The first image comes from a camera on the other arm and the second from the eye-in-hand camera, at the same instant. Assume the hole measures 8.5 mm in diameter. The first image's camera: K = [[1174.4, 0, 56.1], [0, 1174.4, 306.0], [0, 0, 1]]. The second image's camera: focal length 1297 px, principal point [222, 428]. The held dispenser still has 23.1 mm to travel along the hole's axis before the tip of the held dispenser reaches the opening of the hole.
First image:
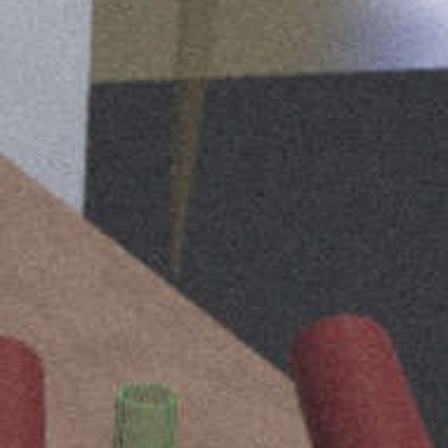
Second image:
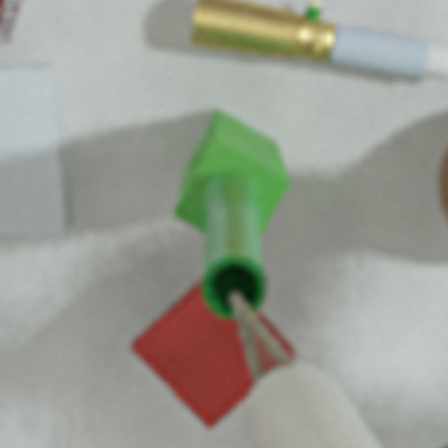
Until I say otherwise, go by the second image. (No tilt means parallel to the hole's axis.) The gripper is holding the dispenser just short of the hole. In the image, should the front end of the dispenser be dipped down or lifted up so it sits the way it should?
down
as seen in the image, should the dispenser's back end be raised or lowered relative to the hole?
it should be raised.
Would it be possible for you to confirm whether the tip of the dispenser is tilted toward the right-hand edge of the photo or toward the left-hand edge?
It is tilted toward the left-hand edge.
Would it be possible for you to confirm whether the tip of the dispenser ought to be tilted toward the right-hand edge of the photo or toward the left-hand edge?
It ought to be tilted toward the right-hand edge.
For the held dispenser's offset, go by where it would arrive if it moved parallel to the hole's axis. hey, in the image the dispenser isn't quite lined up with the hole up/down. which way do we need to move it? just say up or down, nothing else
down
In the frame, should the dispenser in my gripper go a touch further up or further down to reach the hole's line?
down
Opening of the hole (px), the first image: [146, 394]
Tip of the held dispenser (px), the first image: [173, 273]
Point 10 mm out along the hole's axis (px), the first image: [150, 343]
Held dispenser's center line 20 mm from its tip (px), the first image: [183, 166]
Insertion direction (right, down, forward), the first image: [-0.03, 0.93, 0.37]
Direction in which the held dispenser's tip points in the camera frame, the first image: [-0.03, 0.87, 0.49]
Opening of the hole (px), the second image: [234, 288]
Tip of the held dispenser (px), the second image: [235, 297]
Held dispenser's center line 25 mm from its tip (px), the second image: [258, 343]
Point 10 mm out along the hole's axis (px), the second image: [234, 300]
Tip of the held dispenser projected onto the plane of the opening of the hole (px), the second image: [234, 268]
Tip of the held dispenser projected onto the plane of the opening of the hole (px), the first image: [164, 393]
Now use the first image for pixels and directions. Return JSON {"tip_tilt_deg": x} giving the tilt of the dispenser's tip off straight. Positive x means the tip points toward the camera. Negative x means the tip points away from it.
{"tip_tilt_deg": -7}
